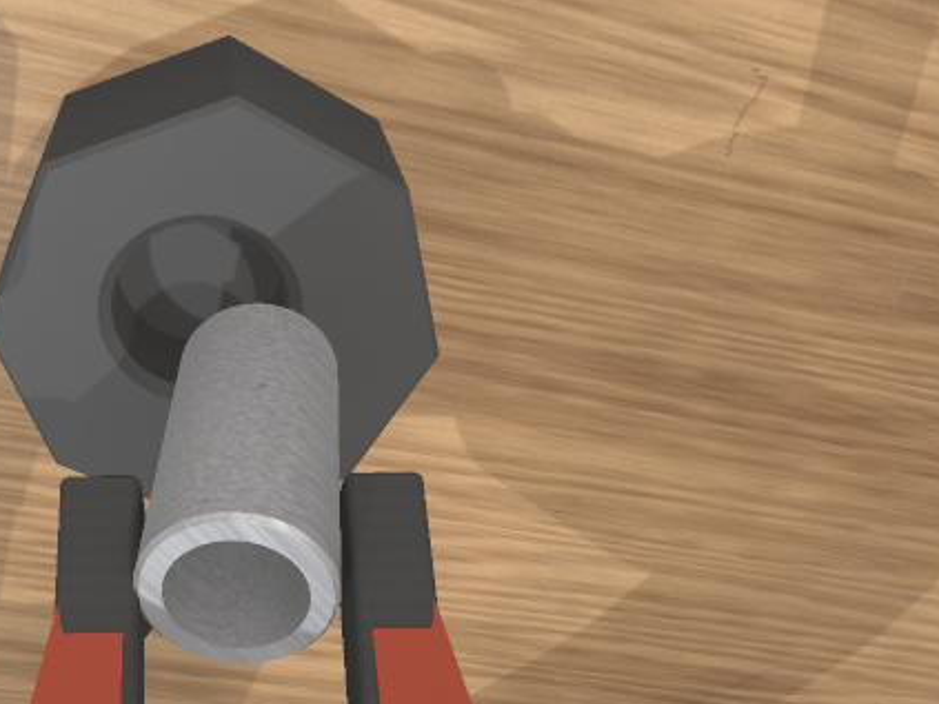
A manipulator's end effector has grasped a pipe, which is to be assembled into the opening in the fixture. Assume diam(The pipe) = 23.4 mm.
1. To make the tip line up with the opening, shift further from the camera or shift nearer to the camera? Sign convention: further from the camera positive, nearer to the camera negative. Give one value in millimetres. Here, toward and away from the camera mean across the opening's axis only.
-3.4
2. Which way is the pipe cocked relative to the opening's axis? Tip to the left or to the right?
Right
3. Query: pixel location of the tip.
[258, 376]
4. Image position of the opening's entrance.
[200, 316]
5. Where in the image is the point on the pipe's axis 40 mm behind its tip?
[240, 556]
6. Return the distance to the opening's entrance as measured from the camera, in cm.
15.3 cm
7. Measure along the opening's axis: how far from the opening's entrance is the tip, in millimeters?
13.2 mm
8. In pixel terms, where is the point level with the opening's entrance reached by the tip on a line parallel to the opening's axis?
[253, 332]
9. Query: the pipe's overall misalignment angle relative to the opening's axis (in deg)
6°
